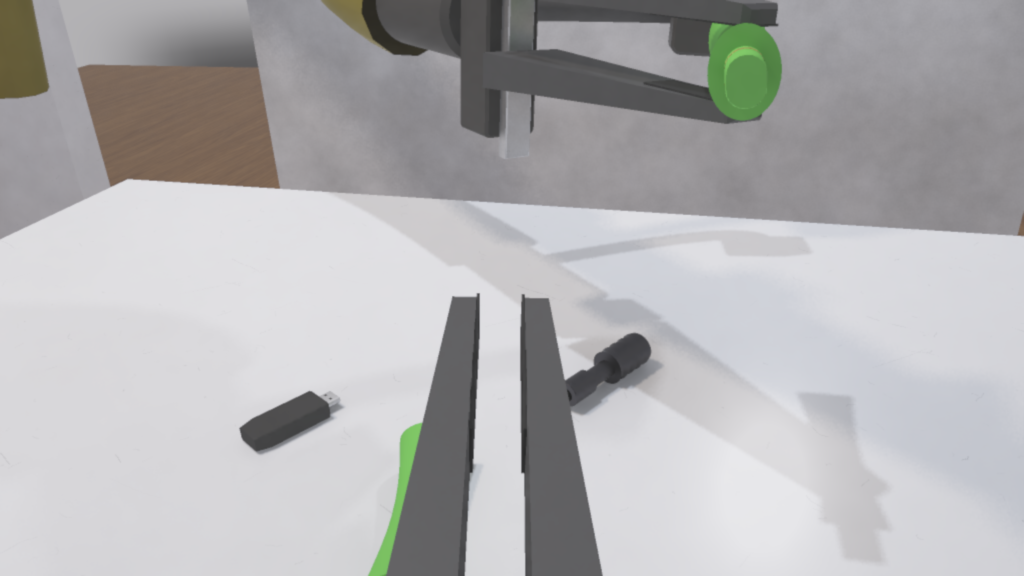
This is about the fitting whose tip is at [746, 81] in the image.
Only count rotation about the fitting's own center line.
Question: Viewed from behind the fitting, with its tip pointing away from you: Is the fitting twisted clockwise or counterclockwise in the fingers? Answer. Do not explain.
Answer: Clockwise
